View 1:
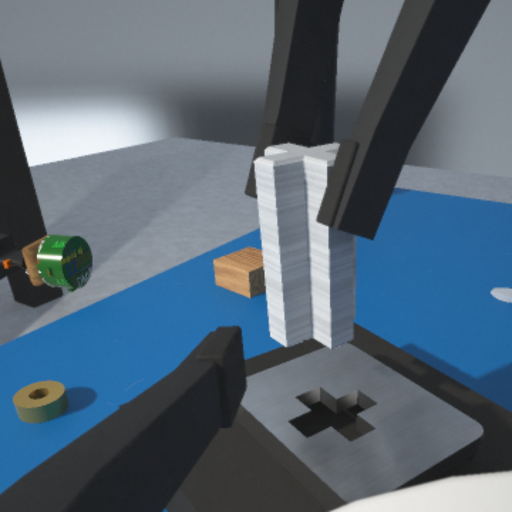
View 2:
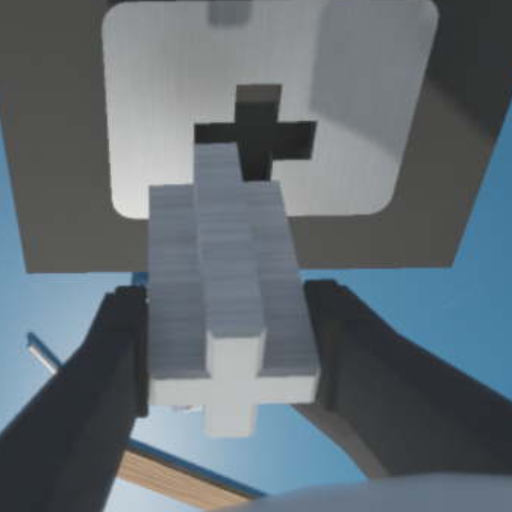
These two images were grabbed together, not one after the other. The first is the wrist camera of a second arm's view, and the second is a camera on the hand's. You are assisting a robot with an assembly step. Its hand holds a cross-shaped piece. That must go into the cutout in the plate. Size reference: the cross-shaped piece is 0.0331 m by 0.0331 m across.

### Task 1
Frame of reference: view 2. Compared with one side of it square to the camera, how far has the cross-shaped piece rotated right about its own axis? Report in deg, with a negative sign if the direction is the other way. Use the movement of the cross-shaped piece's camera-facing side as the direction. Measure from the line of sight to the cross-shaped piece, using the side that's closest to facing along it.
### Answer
6

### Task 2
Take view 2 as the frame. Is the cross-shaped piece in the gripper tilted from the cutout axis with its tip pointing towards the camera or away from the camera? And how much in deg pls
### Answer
towards, 2°

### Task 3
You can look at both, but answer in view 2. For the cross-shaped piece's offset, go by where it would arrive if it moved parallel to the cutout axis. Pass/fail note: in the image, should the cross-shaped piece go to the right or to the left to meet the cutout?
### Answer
To the right

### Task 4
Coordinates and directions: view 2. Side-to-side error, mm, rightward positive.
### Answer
-14 mm

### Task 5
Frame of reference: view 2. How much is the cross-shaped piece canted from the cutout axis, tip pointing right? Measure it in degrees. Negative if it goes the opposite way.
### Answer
1

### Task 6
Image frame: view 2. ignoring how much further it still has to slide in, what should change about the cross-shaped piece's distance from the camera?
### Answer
make it farther

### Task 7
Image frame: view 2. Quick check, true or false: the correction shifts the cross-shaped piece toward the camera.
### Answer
False
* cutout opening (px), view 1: x=333, y=412
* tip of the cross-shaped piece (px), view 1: x=314, y=330
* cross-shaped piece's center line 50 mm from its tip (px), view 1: x=308, y=199
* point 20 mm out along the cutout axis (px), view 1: x=334, y=369
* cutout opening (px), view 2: x=253, y=141
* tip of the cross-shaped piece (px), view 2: x=212, y=197
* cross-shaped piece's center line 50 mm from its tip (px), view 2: x=227, y=336
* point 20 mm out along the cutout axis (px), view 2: x=262, y=178
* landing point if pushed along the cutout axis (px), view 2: x=205, y=139
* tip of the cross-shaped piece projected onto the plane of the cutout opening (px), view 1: x=314, y=394

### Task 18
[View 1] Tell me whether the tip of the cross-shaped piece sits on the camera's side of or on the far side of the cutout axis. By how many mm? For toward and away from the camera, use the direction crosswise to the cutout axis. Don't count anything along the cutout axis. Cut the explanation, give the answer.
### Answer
far side, 12 mm

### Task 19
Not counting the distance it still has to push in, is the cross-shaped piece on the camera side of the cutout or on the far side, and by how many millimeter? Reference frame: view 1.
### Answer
On the far side, 12 mm.
